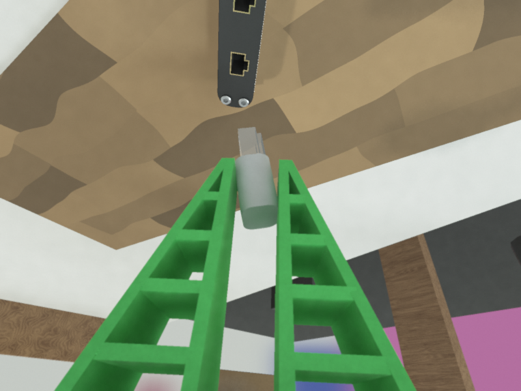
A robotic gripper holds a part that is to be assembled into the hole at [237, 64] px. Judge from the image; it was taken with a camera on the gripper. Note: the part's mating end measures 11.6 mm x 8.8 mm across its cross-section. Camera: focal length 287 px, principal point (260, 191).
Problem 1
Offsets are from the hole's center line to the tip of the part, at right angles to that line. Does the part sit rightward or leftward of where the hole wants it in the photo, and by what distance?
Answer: Rightward, 8.9 mm

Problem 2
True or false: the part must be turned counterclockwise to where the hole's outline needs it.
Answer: False

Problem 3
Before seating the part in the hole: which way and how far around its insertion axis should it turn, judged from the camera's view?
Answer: clockwise 8°

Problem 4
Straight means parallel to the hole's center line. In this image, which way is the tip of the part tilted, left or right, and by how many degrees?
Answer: Left, 11 degrees

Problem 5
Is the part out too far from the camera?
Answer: No
